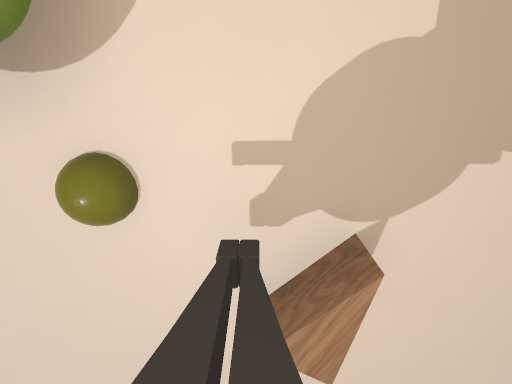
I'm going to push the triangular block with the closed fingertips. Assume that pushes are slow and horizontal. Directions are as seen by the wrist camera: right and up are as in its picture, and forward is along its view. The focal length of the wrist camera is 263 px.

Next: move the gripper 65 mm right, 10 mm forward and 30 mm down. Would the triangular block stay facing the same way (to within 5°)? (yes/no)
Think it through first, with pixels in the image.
The push goes from [240, 254] to [365, 307].
In the image, it goes mostly right.
The center of mass is at [315, 312]. Projected to the push's height, it's at [319, 326].
The push's line passes above the center of mass.
Pushing right, above the center of mass, turns it clockwise.
Answer: no

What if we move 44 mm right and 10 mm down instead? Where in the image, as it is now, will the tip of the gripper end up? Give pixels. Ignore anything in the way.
[331, 274]

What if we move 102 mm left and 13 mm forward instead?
[51, 248]

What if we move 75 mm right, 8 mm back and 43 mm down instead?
[404, 353]

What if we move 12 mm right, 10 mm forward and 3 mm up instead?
[264, 243]

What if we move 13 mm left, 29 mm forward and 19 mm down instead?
[222, 273]

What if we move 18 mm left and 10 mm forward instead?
[207, 249]
